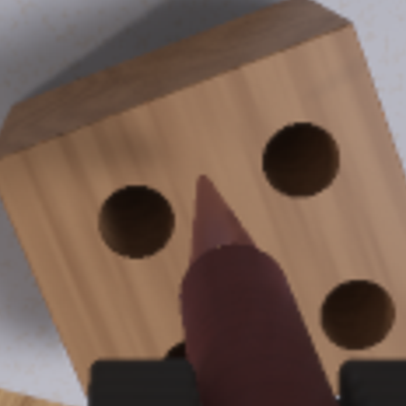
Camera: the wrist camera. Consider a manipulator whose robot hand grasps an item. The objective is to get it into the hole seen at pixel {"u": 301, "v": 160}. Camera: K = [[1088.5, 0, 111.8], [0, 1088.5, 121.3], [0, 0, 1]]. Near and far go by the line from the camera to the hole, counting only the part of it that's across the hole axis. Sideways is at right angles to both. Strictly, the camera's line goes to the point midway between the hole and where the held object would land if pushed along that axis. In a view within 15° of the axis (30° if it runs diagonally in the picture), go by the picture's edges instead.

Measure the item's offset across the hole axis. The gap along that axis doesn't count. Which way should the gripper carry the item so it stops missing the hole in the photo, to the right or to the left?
It should carry it to the right.
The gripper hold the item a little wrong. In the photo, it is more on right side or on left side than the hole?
Left side
